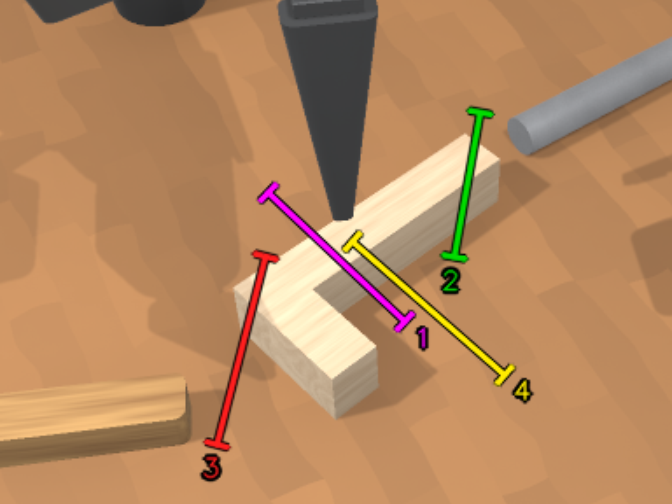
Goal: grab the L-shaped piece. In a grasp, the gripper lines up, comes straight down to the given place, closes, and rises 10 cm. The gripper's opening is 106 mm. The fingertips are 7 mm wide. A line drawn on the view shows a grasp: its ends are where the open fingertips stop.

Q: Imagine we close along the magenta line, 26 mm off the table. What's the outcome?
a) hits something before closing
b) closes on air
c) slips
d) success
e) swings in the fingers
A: d
